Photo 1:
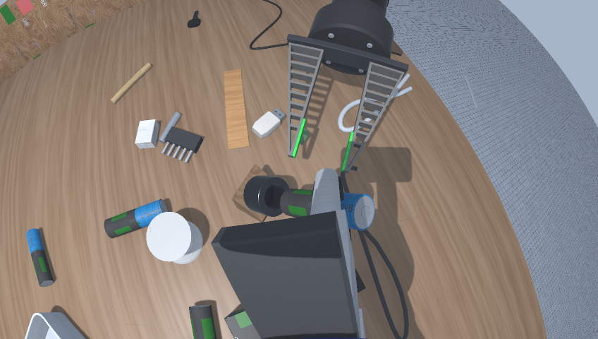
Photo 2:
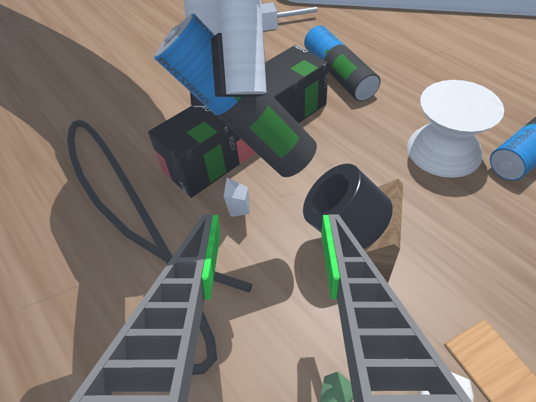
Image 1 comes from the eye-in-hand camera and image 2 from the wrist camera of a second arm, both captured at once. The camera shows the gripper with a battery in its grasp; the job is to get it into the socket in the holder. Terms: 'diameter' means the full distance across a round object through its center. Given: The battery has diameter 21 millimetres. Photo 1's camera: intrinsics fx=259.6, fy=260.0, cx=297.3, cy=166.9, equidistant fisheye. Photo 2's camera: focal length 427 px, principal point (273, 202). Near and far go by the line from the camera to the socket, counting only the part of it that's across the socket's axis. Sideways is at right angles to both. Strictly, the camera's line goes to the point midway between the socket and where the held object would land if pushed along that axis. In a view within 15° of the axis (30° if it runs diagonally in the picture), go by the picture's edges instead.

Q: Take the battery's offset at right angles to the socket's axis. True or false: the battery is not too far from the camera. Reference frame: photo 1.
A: True
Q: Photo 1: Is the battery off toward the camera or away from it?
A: toward
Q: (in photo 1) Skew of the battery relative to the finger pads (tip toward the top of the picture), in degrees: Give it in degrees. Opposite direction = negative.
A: -5.8
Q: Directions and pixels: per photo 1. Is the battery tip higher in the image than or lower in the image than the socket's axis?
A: Lower
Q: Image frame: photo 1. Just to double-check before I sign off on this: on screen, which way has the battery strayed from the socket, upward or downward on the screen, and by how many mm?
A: Downward, 1.4 mm
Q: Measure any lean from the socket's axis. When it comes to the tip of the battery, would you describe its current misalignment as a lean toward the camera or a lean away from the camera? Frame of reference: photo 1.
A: Away
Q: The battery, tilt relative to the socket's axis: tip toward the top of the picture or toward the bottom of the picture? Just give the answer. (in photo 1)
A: Down
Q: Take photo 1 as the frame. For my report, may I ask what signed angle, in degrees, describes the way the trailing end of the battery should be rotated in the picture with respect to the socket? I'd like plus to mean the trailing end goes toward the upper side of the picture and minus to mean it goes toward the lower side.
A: -2.1°
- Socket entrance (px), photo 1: (275, 197)
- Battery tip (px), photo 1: (290, 202)
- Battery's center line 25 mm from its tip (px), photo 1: (312, 205)
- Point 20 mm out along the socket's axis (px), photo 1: (290, 200)
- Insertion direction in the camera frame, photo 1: [-0.65, -0.03, 0.76]
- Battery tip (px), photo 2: (297, 158)
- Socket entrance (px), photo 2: (329, 193)
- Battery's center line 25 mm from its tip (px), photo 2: (259, 120)
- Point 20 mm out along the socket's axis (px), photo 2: (300, 167)
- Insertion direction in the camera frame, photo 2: [0.70, 0.55, 0.46]
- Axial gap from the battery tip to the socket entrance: 23.5 mm
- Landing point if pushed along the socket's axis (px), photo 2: (332, 188)
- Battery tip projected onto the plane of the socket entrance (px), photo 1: (273, 198)
